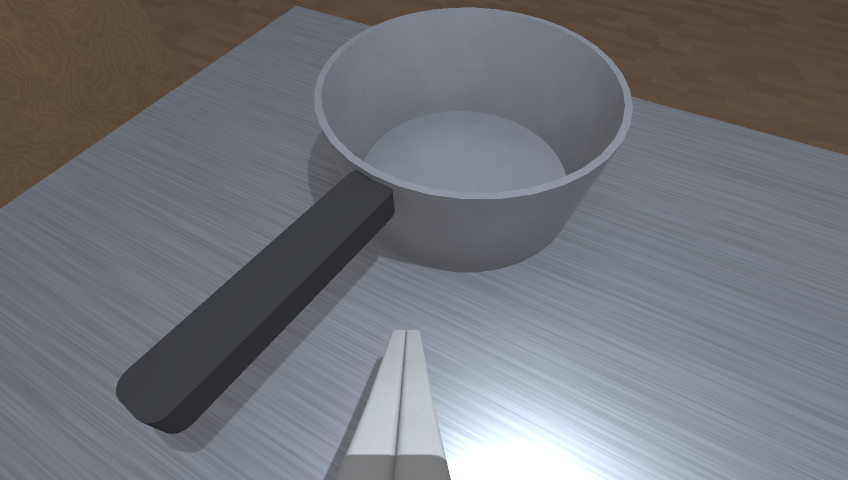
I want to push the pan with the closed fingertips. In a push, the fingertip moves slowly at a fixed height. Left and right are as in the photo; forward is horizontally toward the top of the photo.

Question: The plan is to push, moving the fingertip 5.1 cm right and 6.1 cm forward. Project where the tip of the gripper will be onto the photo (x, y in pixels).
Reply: [518, 213]

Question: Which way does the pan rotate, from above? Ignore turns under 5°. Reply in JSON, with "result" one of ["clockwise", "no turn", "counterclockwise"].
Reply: {"result": "counterclockwise"}
